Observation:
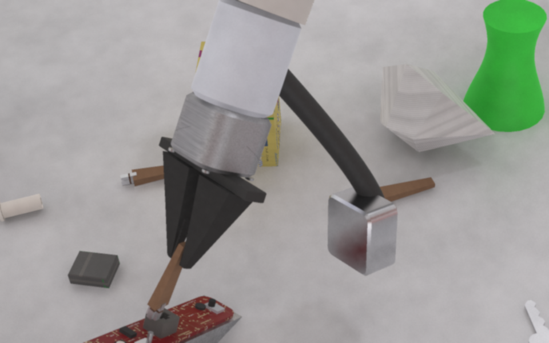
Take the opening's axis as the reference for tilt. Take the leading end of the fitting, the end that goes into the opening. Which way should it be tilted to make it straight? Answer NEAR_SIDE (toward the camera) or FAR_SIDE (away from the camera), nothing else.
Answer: NEAR_SIDE
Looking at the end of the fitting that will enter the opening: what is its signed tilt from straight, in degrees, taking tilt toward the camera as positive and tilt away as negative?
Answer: -7°
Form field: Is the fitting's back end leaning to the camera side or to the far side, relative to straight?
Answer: The back end leans 7° to the camera side.
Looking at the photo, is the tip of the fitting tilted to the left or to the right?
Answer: To the left.
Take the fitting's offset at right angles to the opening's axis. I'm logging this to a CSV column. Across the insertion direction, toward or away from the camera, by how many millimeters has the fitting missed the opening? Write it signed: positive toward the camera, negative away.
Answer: 8.7
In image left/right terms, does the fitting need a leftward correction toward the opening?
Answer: No
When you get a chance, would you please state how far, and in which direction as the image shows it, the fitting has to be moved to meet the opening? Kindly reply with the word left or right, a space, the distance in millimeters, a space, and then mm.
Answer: right 5.7 mm
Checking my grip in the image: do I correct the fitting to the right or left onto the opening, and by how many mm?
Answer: Right, 5.7 mm
